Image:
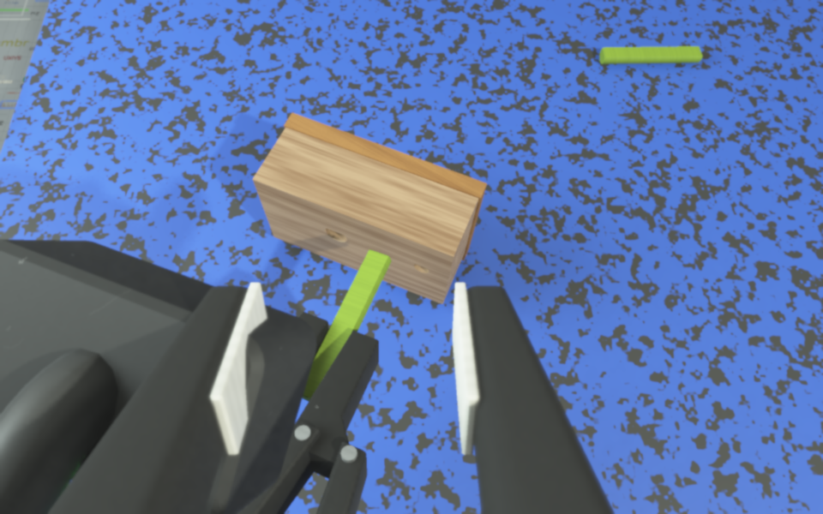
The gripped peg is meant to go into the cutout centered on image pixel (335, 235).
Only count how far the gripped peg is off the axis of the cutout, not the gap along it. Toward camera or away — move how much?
31 mm away from the camera.
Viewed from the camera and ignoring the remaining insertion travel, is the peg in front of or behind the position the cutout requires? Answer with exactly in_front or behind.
in_front
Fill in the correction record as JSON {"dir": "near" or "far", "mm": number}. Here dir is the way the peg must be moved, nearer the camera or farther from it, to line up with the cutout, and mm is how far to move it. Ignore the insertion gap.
{"dir": "far", "mm": 31}
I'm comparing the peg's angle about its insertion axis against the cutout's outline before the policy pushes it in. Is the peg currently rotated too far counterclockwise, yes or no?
Yes.
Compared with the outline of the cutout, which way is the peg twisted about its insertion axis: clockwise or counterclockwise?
It's twisted counterclockwise.
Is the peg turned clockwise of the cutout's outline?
No.
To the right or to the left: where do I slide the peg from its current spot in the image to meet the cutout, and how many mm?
To the left, 19 mm
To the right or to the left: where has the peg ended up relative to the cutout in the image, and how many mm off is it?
To the right, 19 mm
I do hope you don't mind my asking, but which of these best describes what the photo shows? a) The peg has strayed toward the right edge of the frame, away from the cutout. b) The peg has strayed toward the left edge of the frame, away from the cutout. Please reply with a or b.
a
